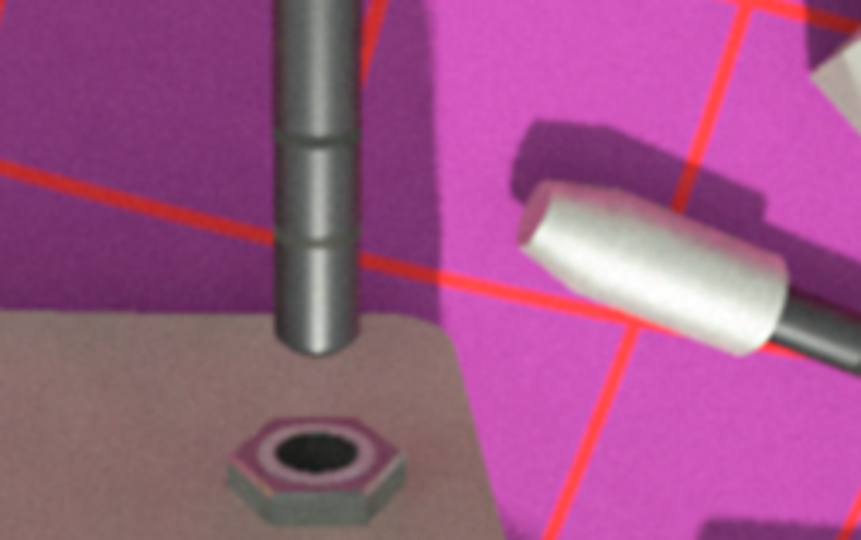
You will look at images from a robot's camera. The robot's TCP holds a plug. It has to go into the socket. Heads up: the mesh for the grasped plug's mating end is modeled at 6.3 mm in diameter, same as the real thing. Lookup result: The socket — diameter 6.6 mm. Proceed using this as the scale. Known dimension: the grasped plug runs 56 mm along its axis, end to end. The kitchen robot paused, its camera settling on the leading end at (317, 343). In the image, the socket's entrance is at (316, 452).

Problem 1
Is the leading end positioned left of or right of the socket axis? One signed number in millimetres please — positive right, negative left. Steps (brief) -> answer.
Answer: Leading end at (317, 343), socket at (316, 452)
Gap along the axis ≈ 9.6 mm
Pushed straight in, it lands at (316, 452)
Its miss has a component of 0.2 px left
Scale that way ≈ 13.01 px/mm
Offset = 0.2 / 13.01 = 0.0 mm
Answer: 0.0

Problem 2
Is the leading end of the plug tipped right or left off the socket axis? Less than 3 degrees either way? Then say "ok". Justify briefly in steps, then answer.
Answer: Leading end at (317, 343)
20 mm back along its center line: (317, 87)
If it were straight, that would be at (318, 88)
The difference has a component of 0.6 px left
At about 14.26 px/mm, that's 0.6 / 14.26 = 0.0 mm
Its rear end leans asin(0.0 / 20) = 0° that way
Answer: ok

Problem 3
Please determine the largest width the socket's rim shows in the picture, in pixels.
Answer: 85 px

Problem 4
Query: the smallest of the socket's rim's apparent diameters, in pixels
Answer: 43 px

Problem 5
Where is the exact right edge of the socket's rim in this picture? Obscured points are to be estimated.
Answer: (359, 452)

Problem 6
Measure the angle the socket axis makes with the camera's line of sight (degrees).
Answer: 59 degrees

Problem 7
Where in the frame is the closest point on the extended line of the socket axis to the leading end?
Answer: (317, 343)

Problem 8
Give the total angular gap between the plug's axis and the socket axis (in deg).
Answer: 0 degrees
